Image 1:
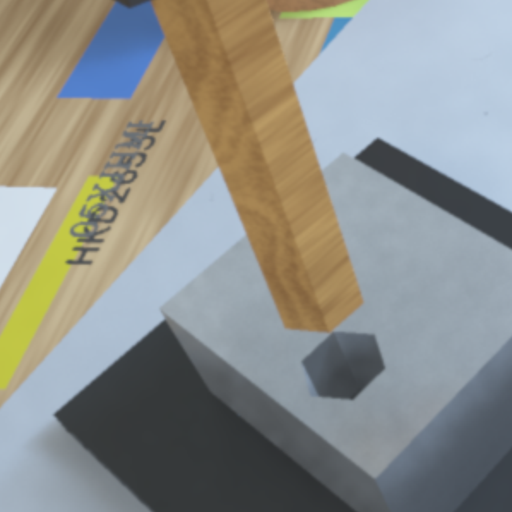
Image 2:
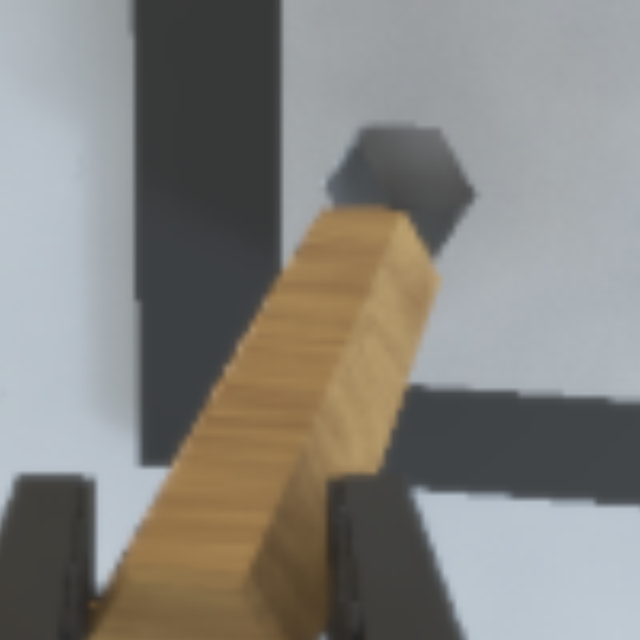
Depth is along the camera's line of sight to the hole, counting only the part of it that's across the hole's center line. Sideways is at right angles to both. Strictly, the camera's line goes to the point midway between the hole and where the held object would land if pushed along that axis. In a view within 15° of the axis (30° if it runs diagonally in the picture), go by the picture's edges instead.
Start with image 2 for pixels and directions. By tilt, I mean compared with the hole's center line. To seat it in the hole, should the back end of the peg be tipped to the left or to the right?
left
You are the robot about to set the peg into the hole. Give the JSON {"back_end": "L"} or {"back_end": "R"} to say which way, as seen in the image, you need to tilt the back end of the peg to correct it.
{"back_end": "L"}
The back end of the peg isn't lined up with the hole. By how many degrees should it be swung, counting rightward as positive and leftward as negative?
-3°
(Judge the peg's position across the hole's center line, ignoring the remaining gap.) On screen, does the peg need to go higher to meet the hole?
Yes
